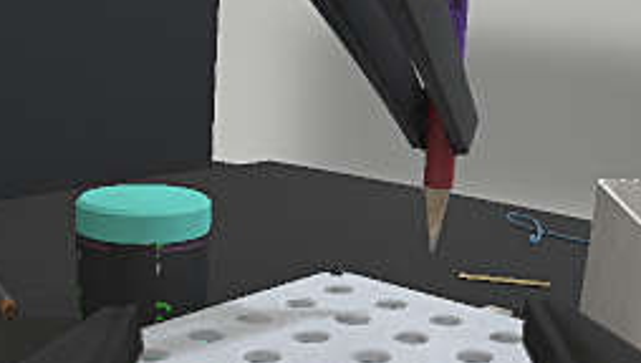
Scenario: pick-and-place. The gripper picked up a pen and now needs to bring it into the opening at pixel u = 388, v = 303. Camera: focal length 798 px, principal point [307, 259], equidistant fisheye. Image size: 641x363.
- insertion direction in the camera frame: [-0.06, 0.96, 0.27]
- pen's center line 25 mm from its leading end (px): [438, 184]

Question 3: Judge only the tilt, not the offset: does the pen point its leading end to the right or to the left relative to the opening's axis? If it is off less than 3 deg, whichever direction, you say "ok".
ok
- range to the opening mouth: 30.3 cm

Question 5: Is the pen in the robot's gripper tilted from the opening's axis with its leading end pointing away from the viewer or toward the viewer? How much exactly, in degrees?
0 deg
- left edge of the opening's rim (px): [373, 301]
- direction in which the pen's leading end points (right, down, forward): [-0.06, 0.96, 0.27]
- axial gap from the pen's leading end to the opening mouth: 22.8 mm
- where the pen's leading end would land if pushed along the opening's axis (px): [425, 310]
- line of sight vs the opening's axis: 72 deg

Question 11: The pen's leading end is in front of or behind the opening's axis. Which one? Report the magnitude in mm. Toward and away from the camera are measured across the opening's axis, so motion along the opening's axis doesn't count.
Hard to tell from this view: probably between 9.0 mm in front and 4.0 mm behind. I'd look again from closer, or from another side.
